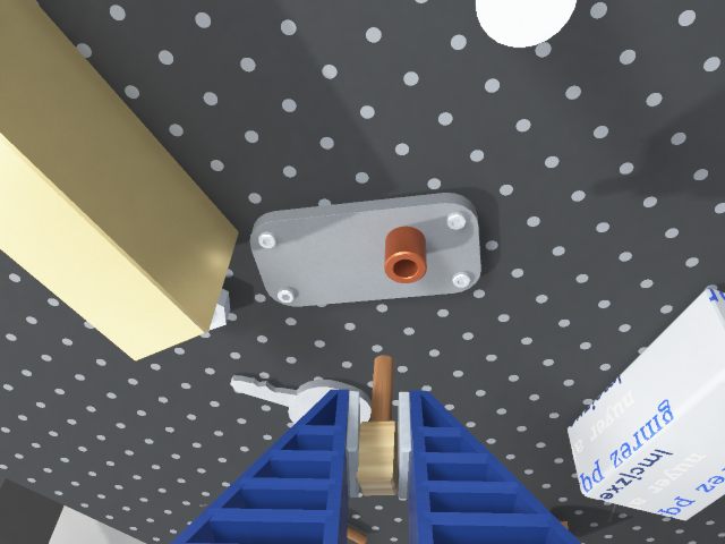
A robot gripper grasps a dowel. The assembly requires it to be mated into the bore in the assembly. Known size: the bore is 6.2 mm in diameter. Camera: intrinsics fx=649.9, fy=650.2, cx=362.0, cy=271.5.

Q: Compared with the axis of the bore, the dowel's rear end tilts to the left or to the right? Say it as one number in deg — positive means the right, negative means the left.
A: -1
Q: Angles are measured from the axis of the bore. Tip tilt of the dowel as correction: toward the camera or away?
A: As correction, the tip should be tilted 4° away from the camera.
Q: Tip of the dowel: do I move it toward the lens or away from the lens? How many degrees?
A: Away from the lens, 4°
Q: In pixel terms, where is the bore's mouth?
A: (405, 269)
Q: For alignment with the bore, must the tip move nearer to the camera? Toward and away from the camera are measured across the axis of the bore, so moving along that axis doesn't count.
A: yes
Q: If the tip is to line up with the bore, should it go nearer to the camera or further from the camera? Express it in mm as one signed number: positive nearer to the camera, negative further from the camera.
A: 2.2
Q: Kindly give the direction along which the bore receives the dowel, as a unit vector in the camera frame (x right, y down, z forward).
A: [0.05, -0.67, 0.74]
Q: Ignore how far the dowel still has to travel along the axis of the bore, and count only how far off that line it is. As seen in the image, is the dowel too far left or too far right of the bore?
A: Too far left
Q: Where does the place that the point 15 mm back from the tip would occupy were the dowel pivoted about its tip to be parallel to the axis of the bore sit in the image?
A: (382, 417)
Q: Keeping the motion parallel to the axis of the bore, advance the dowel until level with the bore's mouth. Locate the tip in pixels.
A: (386, 275)
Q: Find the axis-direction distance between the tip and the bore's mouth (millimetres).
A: 28.3
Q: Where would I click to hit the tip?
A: (384, 361)
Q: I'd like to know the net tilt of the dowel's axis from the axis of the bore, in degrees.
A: 4
